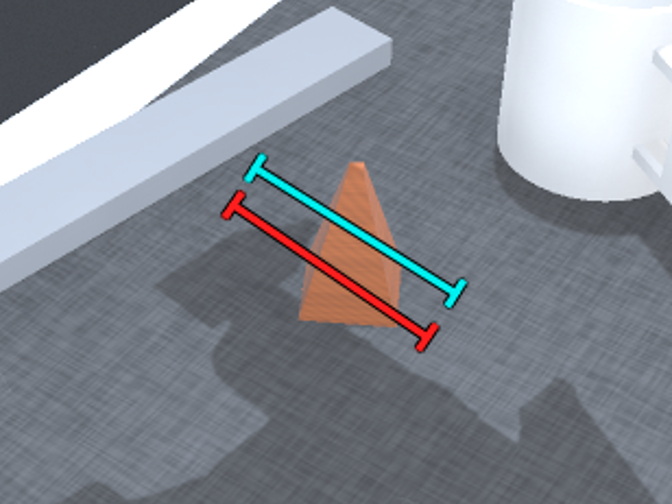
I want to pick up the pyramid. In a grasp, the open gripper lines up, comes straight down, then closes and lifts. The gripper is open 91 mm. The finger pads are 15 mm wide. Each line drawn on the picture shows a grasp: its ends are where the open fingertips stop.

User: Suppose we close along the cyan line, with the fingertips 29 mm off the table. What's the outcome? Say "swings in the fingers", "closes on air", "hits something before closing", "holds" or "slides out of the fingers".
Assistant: holds
